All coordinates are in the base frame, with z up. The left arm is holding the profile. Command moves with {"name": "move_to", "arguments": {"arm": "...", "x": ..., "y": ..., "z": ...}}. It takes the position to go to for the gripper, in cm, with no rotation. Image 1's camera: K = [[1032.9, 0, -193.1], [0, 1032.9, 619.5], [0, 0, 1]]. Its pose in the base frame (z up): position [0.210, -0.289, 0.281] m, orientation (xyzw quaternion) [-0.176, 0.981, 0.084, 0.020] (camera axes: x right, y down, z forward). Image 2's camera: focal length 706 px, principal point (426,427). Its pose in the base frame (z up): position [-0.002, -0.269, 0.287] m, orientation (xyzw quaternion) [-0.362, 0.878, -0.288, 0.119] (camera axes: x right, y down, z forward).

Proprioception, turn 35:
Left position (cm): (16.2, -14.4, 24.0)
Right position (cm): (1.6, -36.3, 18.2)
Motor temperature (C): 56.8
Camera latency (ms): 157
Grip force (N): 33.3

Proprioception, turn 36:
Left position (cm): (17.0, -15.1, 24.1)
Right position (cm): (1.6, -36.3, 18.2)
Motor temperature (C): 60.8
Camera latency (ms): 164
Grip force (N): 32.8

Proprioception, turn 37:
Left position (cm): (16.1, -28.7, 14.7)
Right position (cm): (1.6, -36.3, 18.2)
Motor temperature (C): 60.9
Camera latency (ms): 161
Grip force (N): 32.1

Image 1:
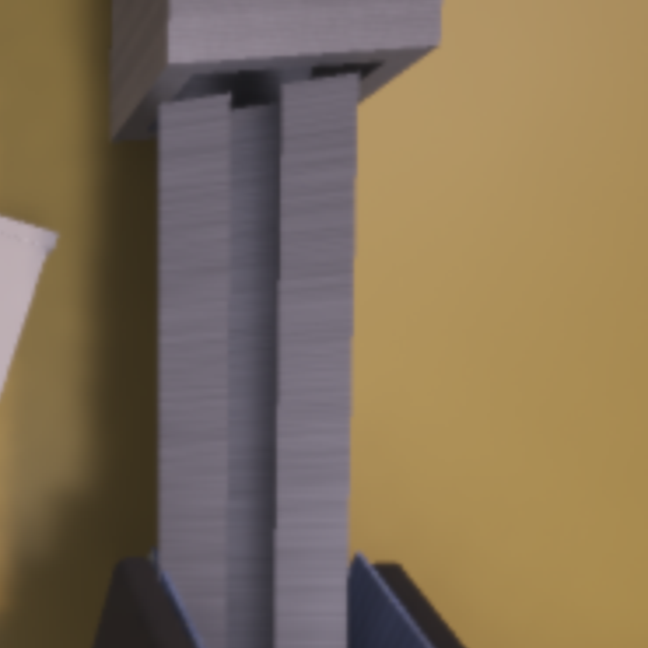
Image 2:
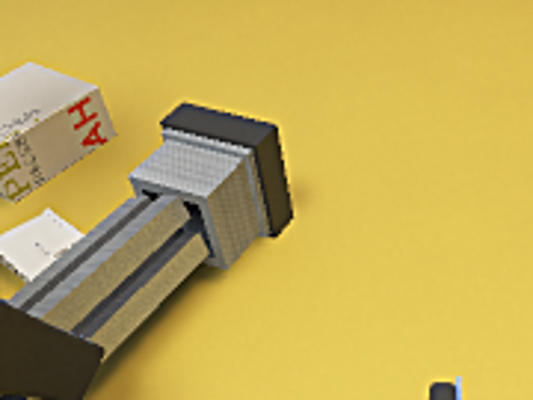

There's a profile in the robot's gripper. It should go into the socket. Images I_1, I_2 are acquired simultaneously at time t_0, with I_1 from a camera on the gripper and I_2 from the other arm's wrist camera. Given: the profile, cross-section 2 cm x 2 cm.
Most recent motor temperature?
60.9 C
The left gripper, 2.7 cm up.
{"name": "move_to", "arguments": {"arm": "left", "x": 16.1, "y": -28.7, "z": 17.4}}
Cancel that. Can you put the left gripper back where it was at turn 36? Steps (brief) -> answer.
Now at (16.1, -28.7, 14.7)
Move by (0.9, 13.6, 9.4)
x: 16.1 + 0.9 = 17.0
y: -28.7 + 13.6 = -15.1
z: 14.7 + 9.4 = 24.1
Final answer: {"name": "move_to", "arguments": {"arm": "left", "x": 17.0, "y": -15.1, "z": 24.1}}
